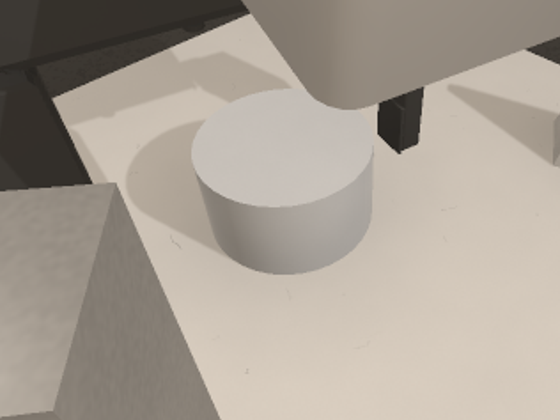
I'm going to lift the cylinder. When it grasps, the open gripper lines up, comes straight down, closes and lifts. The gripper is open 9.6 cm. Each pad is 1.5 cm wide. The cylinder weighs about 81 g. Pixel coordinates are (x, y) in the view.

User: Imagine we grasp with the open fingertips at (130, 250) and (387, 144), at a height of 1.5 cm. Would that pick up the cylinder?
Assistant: Yes
